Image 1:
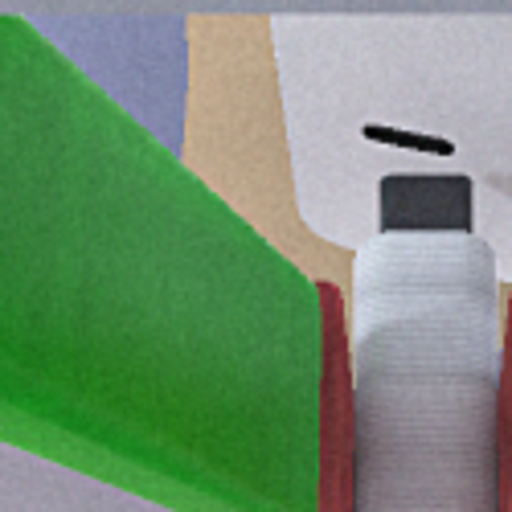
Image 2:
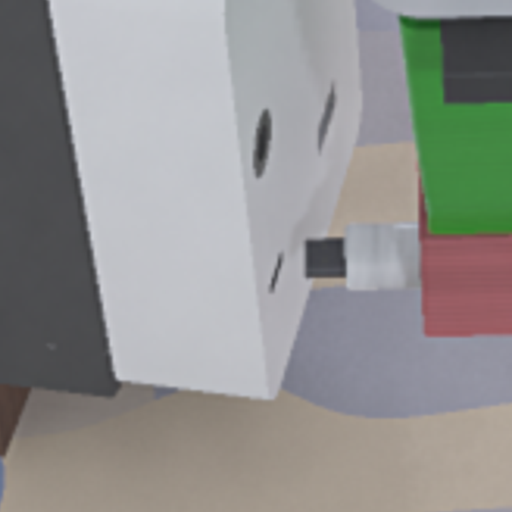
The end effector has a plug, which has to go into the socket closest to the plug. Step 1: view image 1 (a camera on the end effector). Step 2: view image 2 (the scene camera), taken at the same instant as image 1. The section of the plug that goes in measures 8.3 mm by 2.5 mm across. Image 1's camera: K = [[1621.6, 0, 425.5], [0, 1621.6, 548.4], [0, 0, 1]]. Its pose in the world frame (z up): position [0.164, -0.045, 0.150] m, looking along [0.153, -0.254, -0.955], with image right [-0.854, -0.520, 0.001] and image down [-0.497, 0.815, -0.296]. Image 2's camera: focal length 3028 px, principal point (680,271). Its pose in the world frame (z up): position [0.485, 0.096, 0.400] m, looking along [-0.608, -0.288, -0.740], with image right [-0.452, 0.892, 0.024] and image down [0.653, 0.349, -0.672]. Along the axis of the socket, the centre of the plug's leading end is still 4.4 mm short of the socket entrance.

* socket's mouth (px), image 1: (408,139)
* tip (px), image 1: (425,179)
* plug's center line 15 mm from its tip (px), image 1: (425,334)
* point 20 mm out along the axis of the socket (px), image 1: (356,337)
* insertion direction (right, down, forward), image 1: [0.22, -0.93, 0.29]
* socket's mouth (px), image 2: (276,272)
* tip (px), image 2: (304,258)
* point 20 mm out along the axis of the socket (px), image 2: (393,287)
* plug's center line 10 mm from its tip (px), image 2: (364,256)
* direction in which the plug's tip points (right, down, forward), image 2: [-1.00, 0.03, -0.08]
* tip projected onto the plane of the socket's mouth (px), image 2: (279,255)
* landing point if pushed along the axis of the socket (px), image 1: (436,137)
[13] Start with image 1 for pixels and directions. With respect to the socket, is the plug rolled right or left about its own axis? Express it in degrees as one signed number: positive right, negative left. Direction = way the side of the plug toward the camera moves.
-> 0
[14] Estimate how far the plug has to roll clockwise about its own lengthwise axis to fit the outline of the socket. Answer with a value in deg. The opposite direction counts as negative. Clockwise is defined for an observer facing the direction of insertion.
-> 0
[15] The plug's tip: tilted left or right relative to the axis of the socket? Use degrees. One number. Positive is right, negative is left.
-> -13
